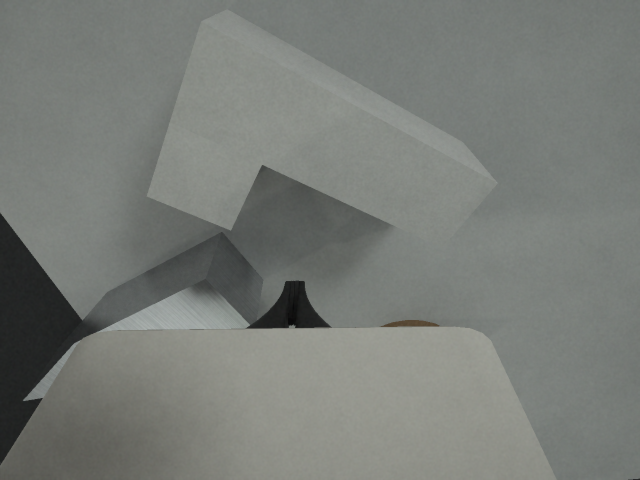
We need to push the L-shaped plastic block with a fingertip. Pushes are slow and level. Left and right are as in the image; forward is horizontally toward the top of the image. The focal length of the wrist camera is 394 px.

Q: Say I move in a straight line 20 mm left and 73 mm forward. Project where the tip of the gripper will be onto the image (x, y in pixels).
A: (224, 113)

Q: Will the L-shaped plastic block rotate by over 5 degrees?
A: Yes.

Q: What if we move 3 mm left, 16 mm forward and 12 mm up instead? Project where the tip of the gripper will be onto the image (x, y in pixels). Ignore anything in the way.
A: (283, 272)

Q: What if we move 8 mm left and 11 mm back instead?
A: (278, 301)
